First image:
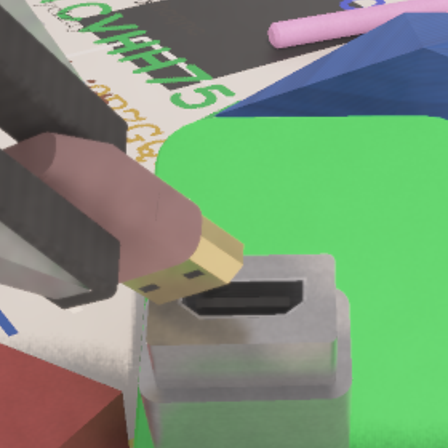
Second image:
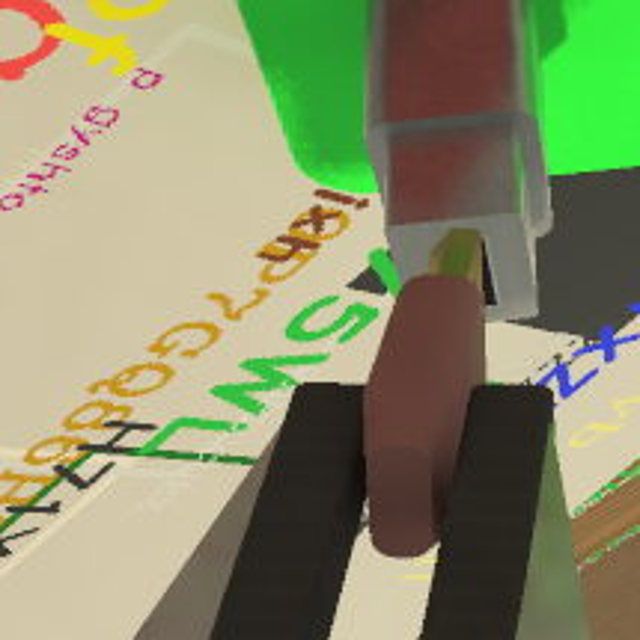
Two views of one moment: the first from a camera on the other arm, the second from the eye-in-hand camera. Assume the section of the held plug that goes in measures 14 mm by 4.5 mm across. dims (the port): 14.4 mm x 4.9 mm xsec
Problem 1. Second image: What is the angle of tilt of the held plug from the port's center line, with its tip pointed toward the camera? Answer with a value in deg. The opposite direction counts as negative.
-31.0
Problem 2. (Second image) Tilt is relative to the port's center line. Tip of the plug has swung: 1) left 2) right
2
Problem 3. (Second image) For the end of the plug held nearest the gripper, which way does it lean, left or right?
left
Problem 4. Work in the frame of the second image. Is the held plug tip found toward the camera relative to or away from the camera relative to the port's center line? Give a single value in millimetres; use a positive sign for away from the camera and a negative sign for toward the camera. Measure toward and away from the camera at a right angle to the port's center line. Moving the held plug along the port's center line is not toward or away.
-5
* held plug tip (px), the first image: (194, 277)
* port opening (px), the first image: (242, 298)
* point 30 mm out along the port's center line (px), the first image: (227, 130)
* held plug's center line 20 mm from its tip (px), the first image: (78, 204)
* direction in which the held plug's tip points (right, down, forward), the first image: [0.48, 0.39, 0.79]
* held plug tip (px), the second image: (459, 292)
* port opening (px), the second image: (465, 274)
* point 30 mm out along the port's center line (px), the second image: (473, 591)
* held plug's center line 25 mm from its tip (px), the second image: (410, 467)
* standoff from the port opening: 5 mm
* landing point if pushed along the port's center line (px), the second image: (458, 248)
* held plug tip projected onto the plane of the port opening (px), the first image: (197, 299)
